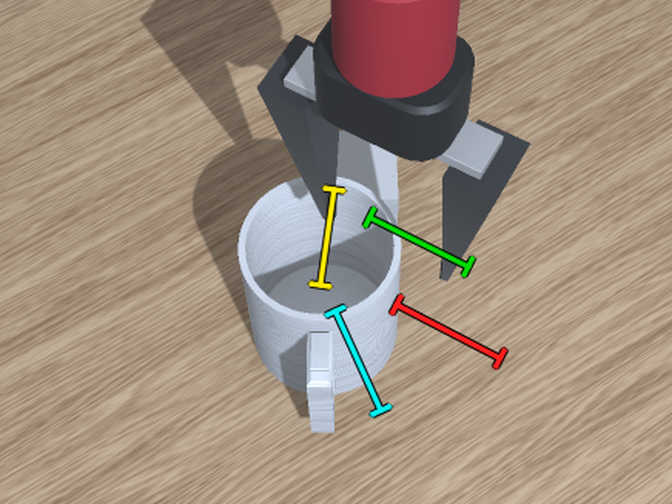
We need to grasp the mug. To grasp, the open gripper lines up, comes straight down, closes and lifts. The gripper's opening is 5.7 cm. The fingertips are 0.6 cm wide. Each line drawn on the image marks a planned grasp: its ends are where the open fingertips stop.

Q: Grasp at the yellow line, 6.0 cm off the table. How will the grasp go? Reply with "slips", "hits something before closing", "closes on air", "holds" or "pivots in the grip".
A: holds
